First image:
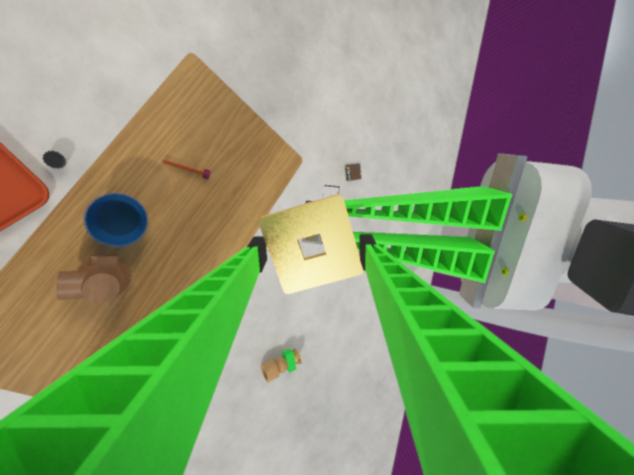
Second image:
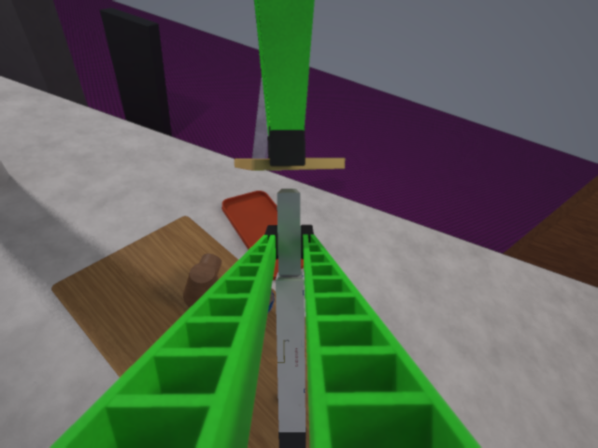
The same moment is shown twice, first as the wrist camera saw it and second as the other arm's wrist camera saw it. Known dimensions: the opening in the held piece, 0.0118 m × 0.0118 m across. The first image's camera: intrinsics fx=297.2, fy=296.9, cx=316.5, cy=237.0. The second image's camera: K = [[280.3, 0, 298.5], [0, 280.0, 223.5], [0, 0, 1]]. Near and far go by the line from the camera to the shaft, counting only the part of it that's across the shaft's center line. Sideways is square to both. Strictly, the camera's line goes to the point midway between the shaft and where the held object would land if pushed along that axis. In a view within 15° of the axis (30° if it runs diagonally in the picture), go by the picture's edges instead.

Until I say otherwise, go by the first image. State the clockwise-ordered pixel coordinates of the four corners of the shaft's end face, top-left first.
x=305, y=228, x=318, y=229, x=317, y=242, x=304, y=240
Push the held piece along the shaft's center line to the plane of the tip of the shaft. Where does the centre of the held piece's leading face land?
x=314, y=238
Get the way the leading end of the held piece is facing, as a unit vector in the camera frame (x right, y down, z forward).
[0.01, -0.32, 0.95]
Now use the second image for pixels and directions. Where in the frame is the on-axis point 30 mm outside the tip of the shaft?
x=287, y=124
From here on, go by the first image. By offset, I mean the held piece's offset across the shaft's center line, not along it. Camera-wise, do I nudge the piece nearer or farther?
nearer
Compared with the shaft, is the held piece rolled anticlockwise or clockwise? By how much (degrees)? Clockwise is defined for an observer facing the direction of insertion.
22° anticlockwise
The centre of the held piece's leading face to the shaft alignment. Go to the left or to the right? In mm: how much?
2.1 mm left
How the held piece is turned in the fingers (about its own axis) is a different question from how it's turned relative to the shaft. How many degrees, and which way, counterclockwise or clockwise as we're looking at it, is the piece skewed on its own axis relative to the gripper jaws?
15 degrees counterclockwise
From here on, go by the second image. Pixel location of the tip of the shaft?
x=288, y=188
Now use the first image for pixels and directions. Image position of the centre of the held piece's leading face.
x=312, y=244
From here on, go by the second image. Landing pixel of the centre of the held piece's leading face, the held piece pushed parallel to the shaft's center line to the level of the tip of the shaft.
x=285, y=188
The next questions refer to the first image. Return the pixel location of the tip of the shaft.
x=311, y=235
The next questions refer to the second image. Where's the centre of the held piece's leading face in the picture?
x=285, y=167
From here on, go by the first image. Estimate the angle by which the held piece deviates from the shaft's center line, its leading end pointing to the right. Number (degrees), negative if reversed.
-6
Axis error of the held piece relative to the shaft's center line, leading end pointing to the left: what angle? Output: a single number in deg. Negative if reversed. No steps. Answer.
6
